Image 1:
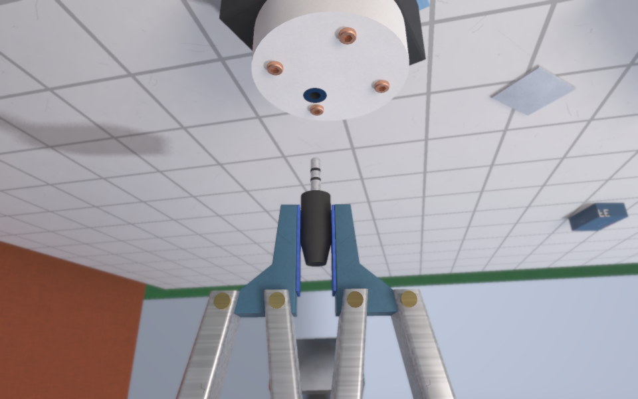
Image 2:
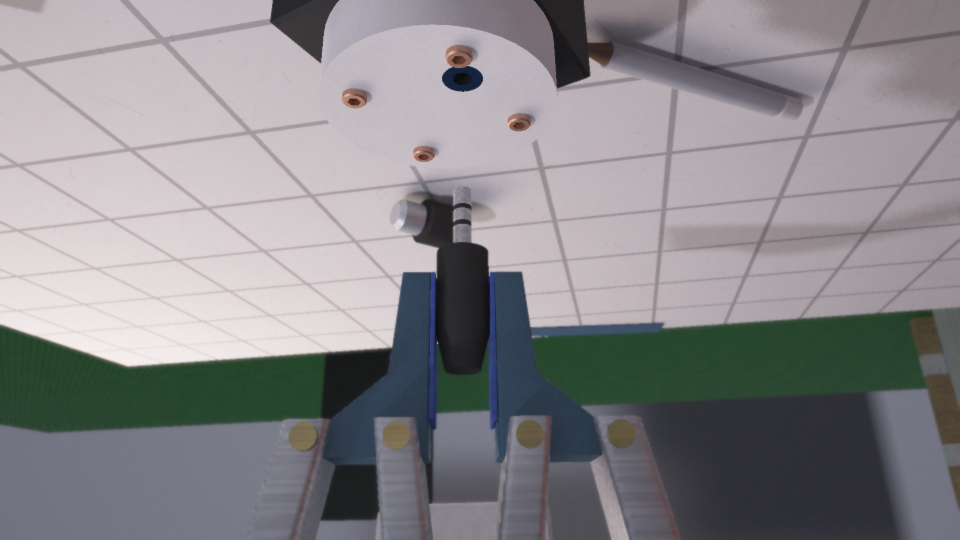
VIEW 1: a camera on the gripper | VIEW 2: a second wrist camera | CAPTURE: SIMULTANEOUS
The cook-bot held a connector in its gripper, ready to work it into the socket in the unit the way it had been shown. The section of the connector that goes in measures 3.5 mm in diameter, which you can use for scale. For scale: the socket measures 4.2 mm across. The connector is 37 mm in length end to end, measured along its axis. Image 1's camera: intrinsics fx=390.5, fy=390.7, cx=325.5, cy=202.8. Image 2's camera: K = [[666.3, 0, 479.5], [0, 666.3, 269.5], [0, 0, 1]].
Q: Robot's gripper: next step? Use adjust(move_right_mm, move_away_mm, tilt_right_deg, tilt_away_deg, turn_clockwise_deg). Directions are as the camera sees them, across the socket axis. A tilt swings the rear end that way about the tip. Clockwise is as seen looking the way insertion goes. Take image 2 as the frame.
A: adjust(0.1, 0.2, 0, 0, 0)
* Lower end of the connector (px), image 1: (315,159)
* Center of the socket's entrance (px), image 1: (315,95)
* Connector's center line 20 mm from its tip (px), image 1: (315,213)
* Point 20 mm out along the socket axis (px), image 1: (315,142)
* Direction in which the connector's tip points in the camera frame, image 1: [-0.01, -0.93, 0.38]
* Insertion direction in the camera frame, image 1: [-0.01, -0.93, 0.38]
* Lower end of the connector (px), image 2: (462,188)
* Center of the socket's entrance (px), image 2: (462,78)
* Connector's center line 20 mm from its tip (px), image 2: (462,281)
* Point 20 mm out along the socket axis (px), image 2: (462,159)
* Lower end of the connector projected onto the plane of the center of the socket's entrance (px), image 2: (461,78)
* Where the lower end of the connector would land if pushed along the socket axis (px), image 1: (315,95)
